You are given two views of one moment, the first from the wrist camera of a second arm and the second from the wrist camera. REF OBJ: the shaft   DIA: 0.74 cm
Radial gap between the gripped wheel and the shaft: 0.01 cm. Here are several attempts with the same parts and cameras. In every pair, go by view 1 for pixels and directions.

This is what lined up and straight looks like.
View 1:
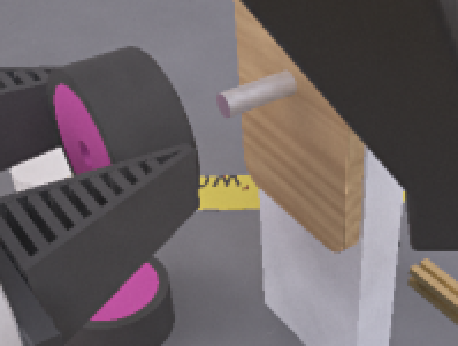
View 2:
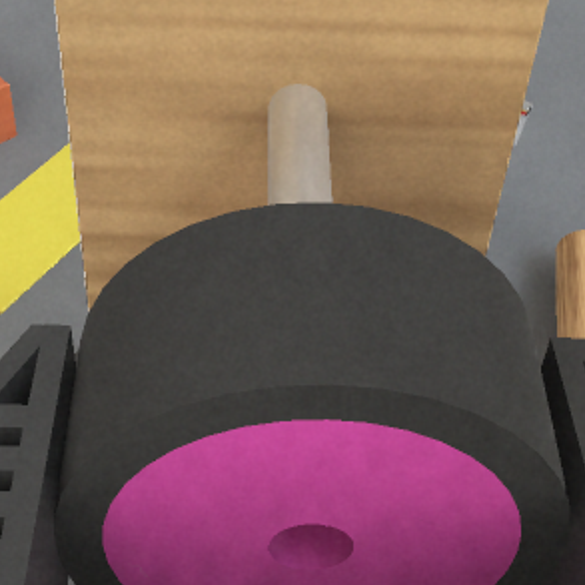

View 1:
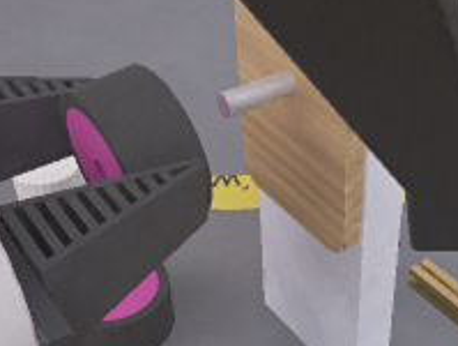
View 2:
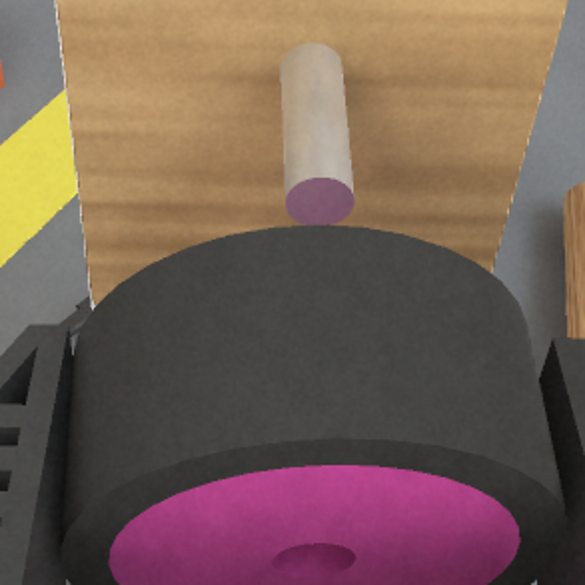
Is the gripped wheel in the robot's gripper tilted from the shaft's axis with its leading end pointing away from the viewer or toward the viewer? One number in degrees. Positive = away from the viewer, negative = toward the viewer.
-1

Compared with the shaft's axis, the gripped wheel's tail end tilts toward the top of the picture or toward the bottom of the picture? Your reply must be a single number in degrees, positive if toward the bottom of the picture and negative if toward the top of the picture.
5

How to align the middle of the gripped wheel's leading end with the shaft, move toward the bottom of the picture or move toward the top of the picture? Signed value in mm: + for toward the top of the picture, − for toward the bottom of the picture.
4.0

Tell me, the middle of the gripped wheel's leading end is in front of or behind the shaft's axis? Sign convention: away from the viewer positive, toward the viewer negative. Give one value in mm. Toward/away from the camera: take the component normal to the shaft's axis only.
5.5
